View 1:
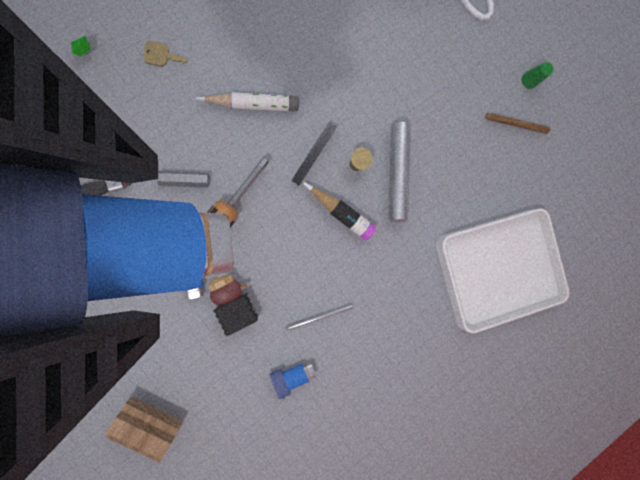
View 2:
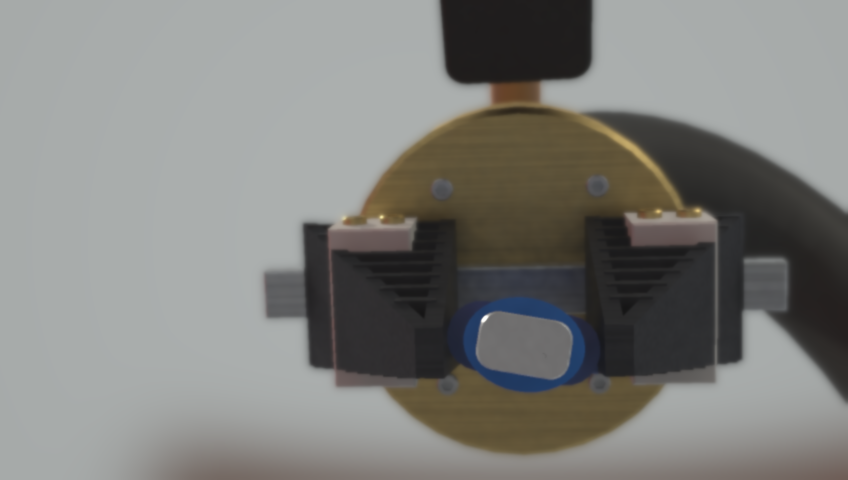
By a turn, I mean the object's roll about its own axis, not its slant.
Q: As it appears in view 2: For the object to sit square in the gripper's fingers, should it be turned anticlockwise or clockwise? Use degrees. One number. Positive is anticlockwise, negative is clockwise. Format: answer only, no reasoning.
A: 10
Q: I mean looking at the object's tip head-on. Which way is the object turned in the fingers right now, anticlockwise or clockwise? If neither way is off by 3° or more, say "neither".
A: clockwise
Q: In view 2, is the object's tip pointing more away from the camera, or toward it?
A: toward
